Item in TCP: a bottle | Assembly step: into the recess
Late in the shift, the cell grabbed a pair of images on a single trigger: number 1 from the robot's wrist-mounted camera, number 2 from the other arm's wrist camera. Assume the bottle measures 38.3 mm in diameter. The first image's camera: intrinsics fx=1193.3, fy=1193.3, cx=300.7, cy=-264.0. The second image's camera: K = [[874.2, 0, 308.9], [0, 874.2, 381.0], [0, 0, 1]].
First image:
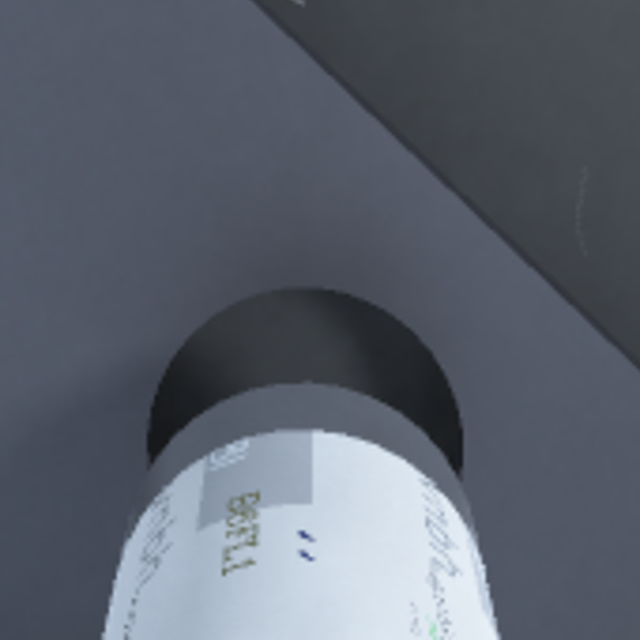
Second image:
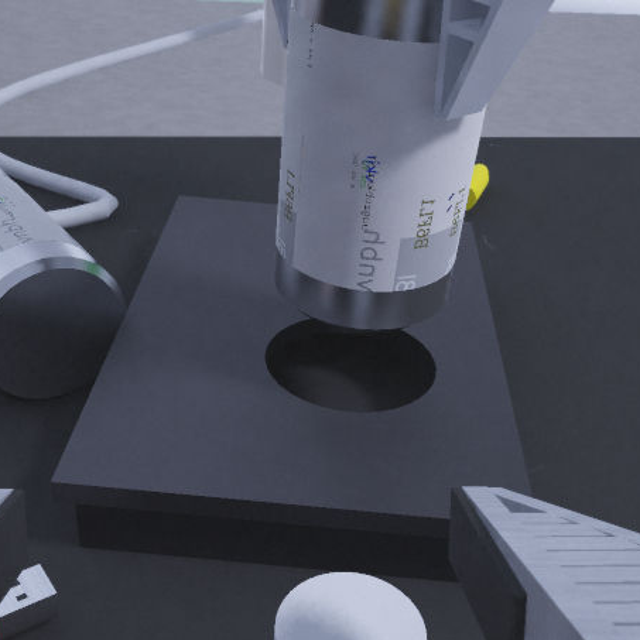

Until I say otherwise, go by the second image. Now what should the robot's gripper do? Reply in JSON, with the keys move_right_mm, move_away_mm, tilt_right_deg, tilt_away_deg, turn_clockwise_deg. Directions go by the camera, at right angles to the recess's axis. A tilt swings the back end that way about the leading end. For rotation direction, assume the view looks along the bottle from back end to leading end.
{"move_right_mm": -0.1, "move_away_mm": 0.0, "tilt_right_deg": 0, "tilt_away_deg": 2, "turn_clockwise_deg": 0}
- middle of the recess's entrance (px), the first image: [304, 446]
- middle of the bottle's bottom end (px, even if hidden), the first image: [301, 546]
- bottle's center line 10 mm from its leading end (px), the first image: [301, 612]
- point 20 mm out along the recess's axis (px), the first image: [300, 552]
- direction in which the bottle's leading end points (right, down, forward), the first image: [0.00, 0.00, 1.00]
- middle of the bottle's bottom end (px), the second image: [359, 288]
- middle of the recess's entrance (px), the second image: [350, 360]
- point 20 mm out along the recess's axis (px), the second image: [359, 285]
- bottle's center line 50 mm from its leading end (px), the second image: [389, 58]
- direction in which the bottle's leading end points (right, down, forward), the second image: [-0.08, 0.80, 0.60]
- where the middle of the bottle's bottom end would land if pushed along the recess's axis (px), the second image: [351, 360]
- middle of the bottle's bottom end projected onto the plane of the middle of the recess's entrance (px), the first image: [305, 446]
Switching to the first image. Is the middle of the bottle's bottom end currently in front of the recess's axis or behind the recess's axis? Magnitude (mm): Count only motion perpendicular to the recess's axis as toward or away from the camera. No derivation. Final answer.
0 mm
